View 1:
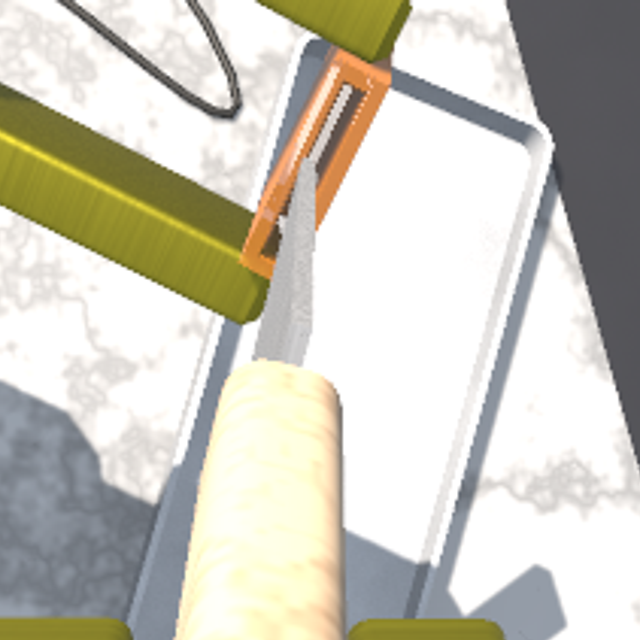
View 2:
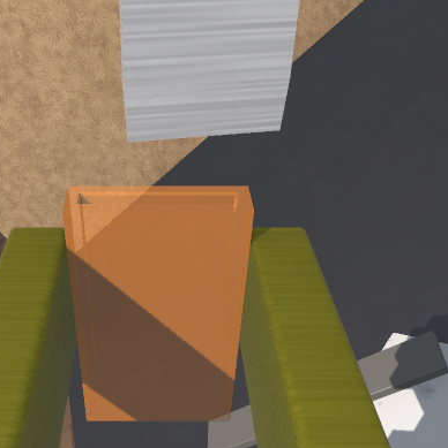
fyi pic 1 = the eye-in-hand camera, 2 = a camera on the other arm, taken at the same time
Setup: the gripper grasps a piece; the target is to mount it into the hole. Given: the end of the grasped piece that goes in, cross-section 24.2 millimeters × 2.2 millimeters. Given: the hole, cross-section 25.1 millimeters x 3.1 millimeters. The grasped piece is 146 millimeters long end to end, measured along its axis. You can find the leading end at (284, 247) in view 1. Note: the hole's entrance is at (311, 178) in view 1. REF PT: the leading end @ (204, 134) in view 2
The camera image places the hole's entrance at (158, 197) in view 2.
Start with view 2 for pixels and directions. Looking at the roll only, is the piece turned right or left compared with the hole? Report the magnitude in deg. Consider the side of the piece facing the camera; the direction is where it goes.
right, 12 degrees
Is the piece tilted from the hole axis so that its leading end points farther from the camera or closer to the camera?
closer
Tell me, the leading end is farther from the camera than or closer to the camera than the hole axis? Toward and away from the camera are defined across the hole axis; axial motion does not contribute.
farther
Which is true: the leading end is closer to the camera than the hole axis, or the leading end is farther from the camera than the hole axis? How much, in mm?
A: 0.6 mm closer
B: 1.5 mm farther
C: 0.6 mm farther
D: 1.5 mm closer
C
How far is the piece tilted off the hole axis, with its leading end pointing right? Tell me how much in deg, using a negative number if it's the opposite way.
0
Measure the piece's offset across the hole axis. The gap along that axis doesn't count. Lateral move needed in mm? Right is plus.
-7.0 mm
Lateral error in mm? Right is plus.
7.0 mm
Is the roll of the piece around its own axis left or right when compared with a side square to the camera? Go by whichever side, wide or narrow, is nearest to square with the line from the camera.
right
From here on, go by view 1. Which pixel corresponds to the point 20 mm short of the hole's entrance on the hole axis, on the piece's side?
(301, 215)
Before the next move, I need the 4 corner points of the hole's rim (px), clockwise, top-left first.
(344, 84), (365, 95), (280, 266), (261, 255)
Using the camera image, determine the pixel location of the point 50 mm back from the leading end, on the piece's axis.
(274, 387)
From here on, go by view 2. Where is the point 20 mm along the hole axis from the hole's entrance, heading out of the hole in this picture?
(158, 72)
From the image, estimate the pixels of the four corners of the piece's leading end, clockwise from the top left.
(127, 139), (277, 127), (279, 130), (128, 142)
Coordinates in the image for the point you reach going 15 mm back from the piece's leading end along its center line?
(209, 28)
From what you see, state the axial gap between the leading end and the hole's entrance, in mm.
10.6 mm
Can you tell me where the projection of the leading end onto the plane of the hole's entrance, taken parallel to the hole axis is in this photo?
(201, 196)
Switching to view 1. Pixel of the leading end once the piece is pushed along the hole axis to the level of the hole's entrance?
(290, 226)
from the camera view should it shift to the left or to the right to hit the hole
to the right
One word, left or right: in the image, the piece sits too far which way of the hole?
left
